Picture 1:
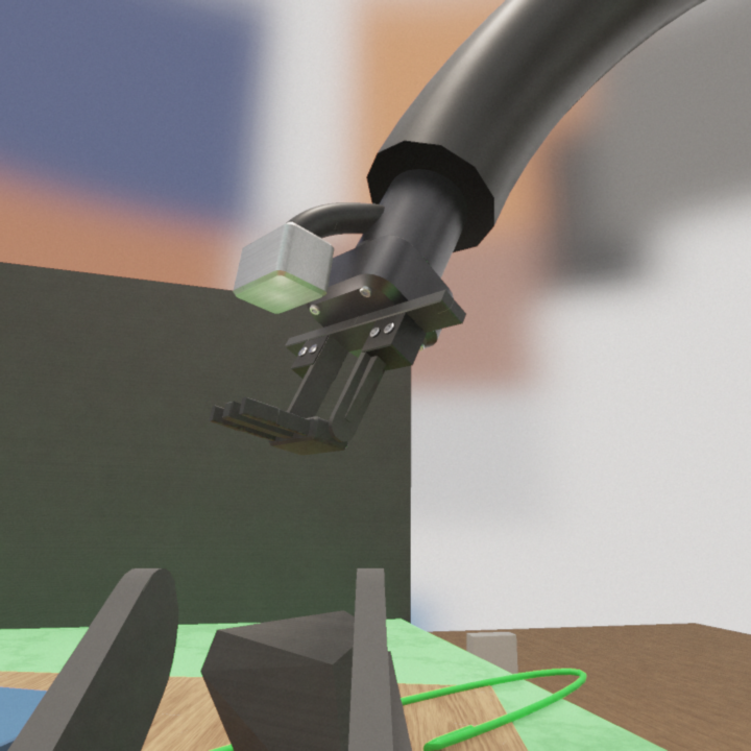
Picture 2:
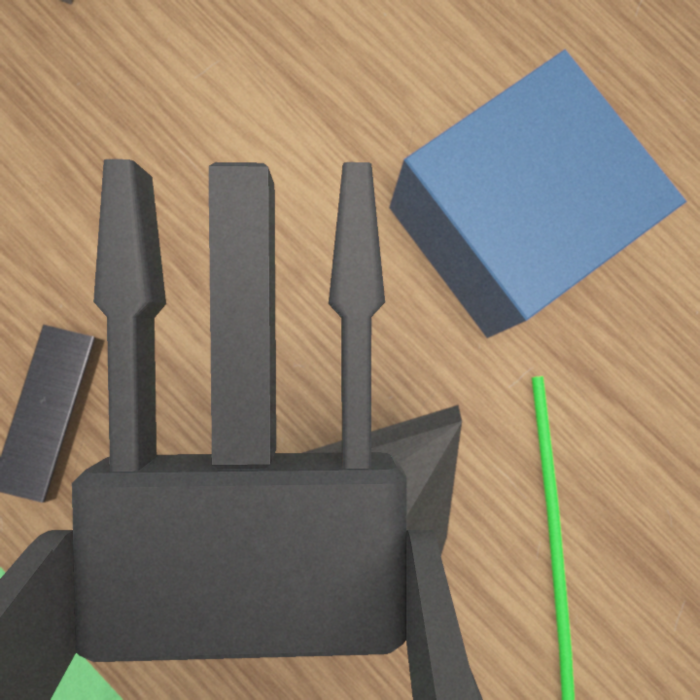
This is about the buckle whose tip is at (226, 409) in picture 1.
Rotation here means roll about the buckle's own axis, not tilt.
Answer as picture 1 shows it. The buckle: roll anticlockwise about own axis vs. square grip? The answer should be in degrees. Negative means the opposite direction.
2.5

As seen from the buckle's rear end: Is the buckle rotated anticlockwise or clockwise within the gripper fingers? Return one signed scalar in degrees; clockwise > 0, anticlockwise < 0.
2.5
